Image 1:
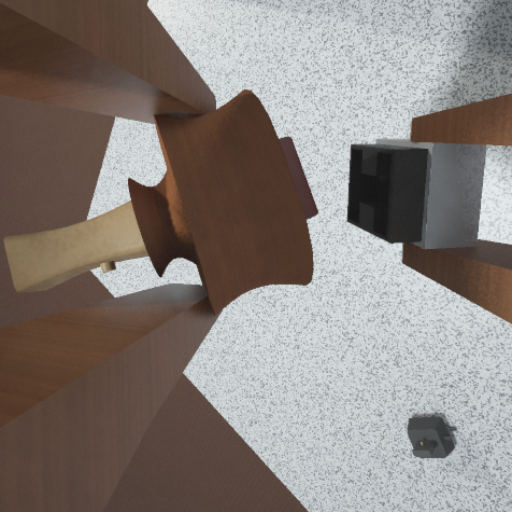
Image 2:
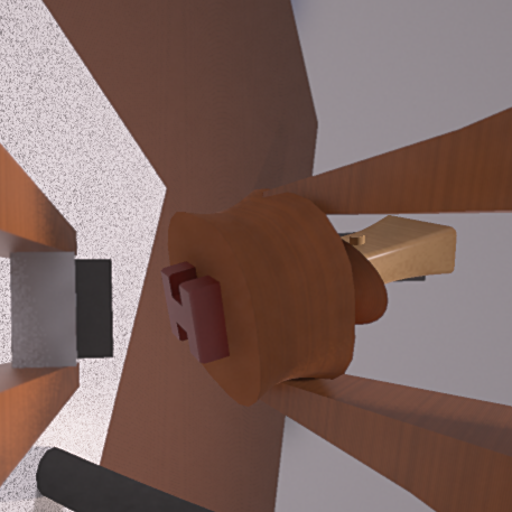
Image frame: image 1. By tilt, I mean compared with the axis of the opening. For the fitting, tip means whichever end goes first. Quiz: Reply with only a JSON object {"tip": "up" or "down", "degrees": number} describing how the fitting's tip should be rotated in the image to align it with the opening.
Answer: {"tip": "down", "degrees": 15.2}
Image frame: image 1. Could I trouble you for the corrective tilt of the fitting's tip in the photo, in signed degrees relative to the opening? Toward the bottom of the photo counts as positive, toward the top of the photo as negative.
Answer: +15.2°
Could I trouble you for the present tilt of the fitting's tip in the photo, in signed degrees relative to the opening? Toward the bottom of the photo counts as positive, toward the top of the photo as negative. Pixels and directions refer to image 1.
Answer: -15.2°
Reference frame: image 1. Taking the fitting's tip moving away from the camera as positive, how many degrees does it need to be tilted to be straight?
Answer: 2.2°
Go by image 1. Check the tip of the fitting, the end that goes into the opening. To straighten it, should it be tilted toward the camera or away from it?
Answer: Away from it
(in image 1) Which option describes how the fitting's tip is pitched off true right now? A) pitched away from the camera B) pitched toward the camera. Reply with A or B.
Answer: B
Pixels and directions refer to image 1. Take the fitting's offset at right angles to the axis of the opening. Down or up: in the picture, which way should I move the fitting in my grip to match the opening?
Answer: down
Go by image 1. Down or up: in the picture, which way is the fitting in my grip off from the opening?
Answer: up
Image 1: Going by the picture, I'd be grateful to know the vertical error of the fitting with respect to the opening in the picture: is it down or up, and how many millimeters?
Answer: Up, 2 mm
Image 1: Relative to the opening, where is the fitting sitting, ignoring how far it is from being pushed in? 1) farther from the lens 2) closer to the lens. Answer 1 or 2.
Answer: 1
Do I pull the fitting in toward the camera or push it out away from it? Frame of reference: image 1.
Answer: Pull it in toward the camera, 1 mm.
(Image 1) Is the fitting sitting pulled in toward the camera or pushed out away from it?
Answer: Pushed out away from the camera, 1 mm.
